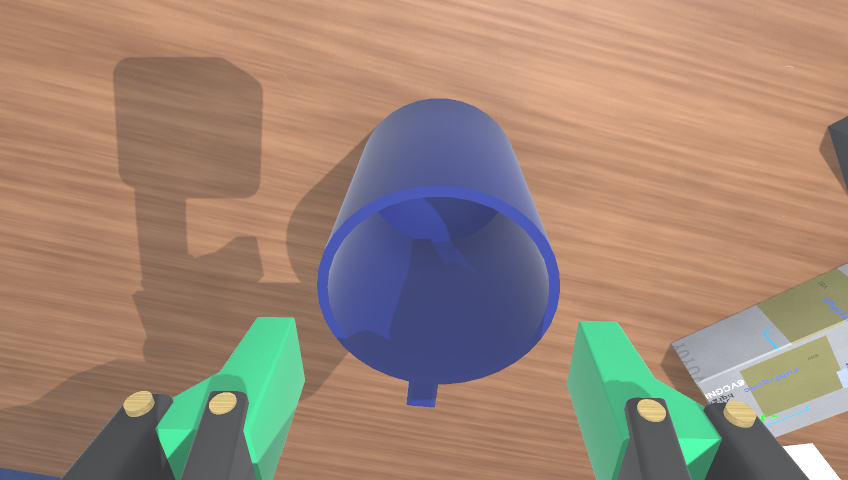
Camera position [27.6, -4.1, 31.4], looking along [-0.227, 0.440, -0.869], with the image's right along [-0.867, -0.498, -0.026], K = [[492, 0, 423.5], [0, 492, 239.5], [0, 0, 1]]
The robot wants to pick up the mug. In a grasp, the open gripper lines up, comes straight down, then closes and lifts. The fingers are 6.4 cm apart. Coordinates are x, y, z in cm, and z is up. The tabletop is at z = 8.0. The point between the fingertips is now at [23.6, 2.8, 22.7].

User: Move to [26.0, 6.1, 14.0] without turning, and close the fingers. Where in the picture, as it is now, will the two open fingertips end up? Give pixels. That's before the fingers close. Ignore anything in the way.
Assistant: [265, 232] and [422, 233]

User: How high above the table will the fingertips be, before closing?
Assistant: 6.0 cm

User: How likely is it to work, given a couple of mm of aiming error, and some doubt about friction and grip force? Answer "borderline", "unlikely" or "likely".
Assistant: likely

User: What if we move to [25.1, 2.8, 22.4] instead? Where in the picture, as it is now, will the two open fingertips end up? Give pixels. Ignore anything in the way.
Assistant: [244, 318] and [518, 322]

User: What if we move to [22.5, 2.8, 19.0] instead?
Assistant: [362, 281] and [572, 284]

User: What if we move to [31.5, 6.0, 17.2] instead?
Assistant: [78, 200] and [273, 201]

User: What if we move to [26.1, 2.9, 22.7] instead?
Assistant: [195, 308] and [479, 312]

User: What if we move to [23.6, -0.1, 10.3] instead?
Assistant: [397, 107] and [547, 108]

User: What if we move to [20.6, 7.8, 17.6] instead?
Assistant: [352, 374] and [520, 376]

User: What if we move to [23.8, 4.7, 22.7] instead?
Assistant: [265, 395] and [519, 399]
